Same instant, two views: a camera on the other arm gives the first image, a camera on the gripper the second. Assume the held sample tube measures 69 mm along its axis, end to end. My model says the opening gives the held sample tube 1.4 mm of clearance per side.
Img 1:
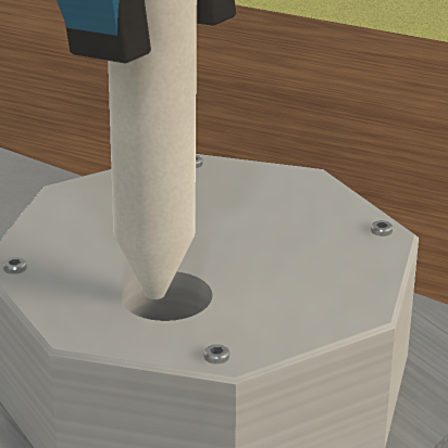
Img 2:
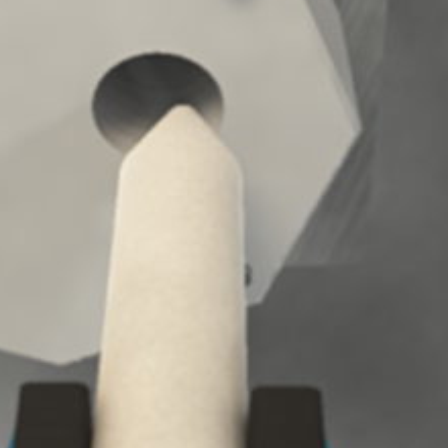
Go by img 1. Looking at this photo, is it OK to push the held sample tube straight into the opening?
Not yet. Shift the held sample tube 2.3 mm to the right and 2.7 mm further from the camera. Then slide it straight in.

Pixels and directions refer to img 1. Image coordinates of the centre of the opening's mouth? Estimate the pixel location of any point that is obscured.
[166, 295]

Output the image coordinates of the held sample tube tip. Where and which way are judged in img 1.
[155, 294]

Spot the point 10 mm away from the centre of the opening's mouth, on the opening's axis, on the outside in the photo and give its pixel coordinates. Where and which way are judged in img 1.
[165, 253]

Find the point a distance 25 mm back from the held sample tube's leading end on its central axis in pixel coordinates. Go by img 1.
[153, 182]

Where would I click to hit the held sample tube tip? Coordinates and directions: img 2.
[183, 117]

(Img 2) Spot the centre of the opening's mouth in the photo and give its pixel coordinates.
[158, 109]

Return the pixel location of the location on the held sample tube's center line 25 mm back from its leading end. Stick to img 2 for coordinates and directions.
[178, 236]

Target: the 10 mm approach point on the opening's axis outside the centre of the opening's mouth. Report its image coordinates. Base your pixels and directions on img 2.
[156, 152]

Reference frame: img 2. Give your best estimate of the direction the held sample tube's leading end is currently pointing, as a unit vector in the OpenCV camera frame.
[0.05, -0.65, 0.75]

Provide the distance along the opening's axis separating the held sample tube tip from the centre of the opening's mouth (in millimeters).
2.1

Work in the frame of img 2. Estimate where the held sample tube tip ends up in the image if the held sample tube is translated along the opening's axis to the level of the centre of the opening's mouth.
[183, 108]

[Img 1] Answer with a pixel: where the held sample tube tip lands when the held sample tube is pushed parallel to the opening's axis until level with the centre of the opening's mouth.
[155, 302]
